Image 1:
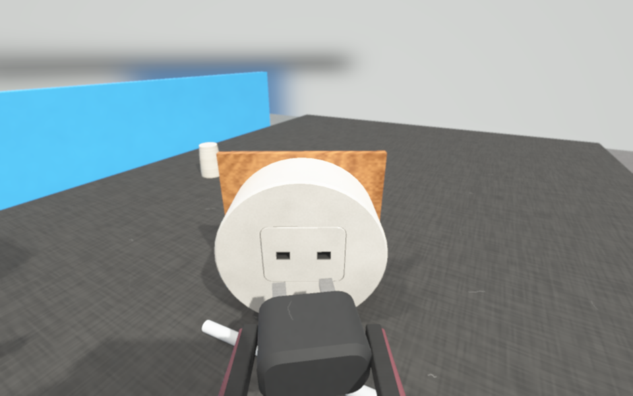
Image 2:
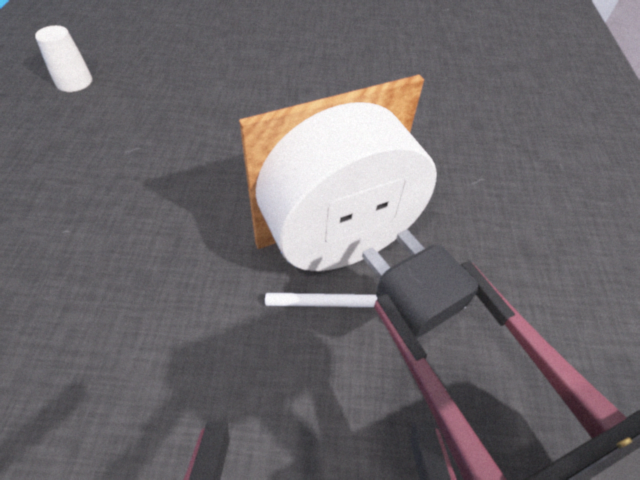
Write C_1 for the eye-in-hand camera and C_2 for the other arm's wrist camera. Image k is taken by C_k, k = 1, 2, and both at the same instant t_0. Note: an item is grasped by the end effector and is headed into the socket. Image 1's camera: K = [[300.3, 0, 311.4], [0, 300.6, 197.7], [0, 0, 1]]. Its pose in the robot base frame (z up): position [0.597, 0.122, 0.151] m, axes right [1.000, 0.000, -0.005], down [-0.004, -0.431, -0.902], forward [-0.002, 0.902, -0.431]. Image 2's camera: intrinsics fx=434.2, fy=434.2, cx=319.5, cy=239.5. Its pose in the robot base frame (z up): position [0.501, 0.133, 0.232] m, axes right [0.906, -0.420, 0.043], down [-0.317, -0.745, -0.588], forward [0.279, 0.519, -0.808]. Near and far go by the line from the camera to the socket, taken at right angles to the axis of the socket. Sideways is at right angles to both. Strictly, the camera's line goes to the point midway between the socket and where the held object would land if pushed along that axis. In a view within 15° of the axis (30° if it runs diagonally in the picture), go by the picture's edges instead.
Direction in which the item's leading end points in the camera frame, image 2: [-0.53, -0.70, 0.47]
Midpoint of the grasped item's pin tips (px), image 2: (384, 241)
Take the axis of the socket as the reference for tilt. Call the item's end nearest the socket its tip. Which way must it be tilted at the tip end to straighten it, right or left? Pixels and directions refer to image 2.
right
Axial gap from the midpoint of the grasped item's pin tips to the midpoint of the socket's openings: 21.3 mm
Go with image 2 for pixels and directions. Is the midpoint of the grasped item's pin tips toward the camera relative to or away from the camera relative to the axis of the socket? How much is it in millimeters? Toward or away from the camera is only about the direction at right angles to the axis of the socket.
0.0 mm
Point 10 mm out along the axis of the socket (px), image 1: (302, 267)
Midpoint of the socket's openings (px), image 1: (303, 255)
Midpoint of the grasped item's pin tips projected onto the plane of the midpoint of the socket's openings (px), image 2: (364, 212)
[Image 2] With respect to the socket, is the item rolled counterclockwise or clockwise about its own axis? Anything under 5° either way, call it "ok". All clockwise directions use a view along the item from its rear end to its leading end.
ok
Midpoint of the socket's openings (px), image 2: (364, 212)
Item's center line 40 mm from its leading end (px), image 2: (435, 302)
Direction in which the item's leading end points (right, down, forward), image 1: [-0.13, -0.43, 0.89]
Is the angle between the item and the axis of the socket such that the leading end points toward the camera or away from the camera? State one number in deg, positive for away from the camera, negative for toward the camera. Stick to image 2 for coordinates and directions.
-4
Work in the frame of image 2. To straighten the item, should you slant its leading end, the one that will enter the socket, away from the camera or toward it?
away
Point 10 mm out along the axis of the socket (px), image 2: (373, 225)
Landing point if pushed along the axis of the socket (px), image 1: (303, 255)
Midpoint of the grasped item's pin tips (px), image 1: (302, 282)
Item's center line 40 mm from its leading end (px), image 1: (313, 359)
